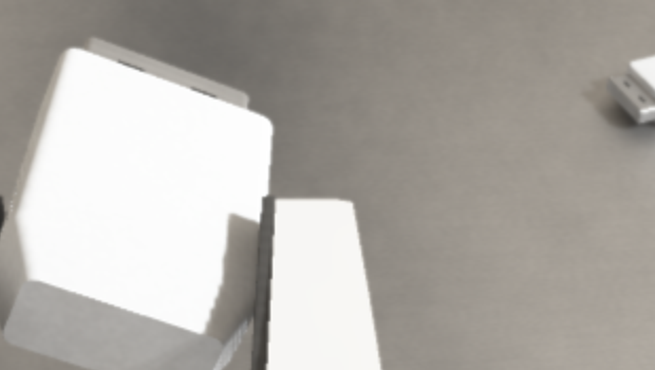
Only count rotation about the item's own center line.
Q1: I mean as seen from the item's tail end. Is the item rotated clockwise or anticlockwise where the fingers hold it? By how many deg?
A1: clockwise, 23.4 deg
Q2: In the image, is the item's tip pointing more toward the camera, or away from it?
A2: away
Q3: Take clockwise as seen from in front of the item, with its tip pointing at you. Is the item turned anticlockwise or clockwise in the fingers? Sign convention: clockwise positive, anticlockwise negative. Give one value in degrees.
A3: -23.4
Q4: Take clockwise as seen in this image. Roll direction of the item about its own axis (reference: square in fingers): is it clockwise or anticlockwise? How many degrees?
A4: clockwise, 23.4 deg
